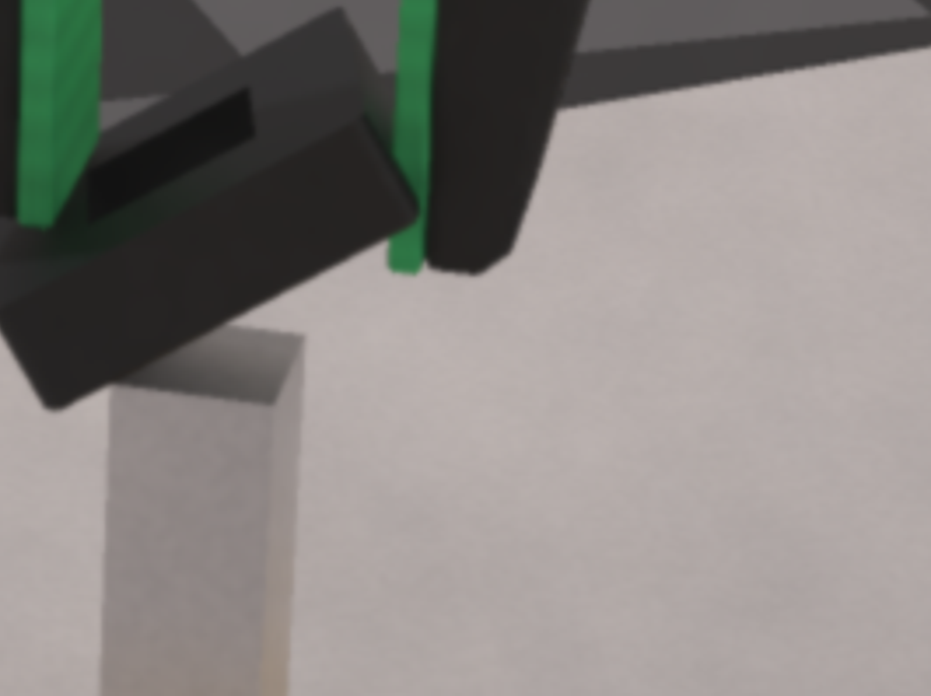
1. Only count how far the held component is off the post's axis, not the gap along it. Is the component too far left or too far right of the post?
right
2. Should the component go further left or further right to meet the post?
left
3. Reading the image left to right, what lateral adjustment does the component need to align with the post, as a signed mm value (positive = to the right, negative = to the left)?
-1 mm
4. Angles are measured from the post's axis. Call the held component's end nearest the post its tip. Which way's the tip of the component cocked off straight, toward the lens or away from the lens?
Toward
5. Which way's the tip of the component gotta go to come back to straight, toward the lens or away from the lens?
Away
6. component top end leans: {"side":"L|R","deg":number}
{"side":"L","deg":31}
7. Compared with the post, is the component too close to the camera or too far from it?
Too close
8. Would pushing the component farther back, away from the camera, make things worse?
No
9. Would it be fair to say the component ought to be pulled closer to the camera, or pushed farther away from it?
pushed
